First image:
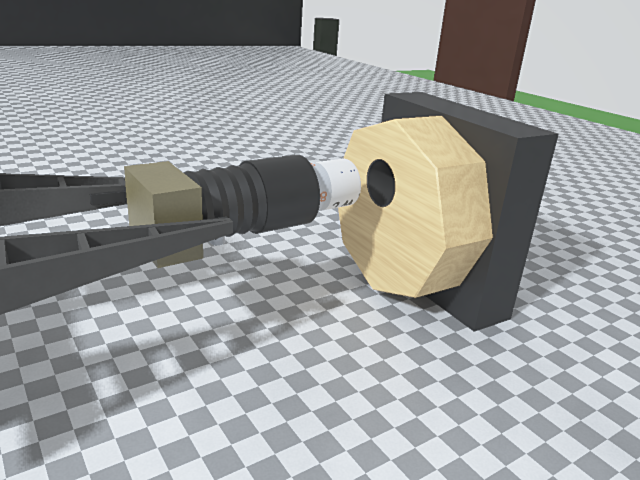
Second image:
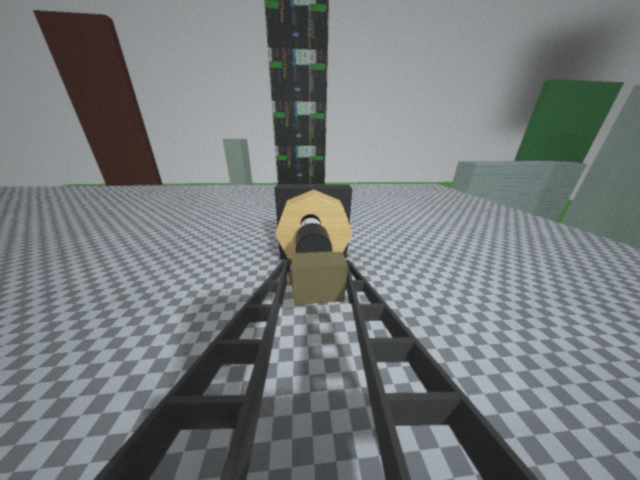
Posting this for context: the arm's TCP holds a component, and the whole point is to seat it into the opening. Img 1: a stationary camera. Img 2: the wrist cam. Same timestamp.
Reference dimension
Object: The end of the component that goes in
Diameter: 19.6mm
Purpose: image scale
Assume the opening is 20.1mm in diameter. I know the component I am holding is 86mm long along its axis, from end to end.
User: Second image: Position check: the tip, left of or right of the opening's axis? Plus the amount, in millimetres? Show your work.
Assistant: Tip at (310, 227), opening at (310, 223)
Gap along the axis ≈ 17.5 mm
Pushed straight in, it lands at (310, 221)
Its miss has a component of 0.0 px right
Scale that way ≈ 0.99 px/mm
Offset = 0.0 / 0.99 = 0.0 mm
Answer: 0.0 mm
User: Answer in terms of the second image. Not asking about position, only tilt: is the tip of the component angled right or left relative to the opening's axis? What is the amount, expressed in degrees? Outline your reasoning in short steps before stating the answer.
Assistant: Tip at (310, 227)
50 mm back along its center line: (314, 254)
If it were straight, that would be at (311, 254)
The difference has a component of 3.8 px right
At about 1.4 px/mm, that's 3.8 / 1.4 = 2.7 mm
Its tail end leans asin(2.7 / 50) = 3° that way, so its tip points left
Answer: 3° left
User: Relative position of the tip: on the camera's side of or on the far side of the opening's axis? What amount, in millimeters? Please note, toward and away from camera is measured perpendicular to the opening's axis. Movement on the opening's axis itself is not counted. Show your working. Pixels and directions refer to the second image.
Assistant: The second image: tip at (310, 227), opening at (310, 223)
The first image: tip at (347, 181), opening at (380, 183)
Let g be the gap along the axis, d the offset away from the second image's camera, and s the offset to the right in the second image
s ≈ 0.0 mm
In the second image it looks 3.8 mm out along the axis: 0.36 g + 0.93 d = 3.8
In the first image it looks 13.5 mm out along the axis: 0.81 g + 0.23 d - 0.54 s = 13.5
Solving: g = 17.4 mm, d = -2.7 mm
Answer: 2.7 mm to the camera's side
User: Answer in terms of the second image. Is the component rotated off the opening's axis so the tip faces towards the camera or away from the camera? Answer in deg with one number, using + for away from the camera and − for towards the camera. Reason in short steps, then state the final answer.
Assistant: Tip at (310, 227)
50 mm back along its center line: (314, 254)
If it were straight, that would be at (311, 254)
The difference has a component of 0.0 px away from the camera
At about 1.22 px/mm, that's 0.0 / 1.22 = 0.0 mm
Its tail end leans asin(0.0 / 50) = 0° that way
Answer: 0
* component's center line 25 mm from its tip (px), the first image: (296, 190)
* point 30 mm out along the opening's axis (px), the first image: (321, 191)
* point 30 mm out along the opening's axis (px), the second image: (310, 236)
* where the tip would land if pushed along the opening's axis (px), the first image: (381, 177)
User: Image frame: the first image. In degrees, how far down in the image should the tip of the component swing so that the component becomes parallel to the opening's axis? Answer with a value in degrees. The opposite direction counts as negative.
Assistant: +1
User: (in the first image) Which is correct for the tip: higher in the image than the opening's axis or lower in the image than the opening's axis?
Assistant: higher
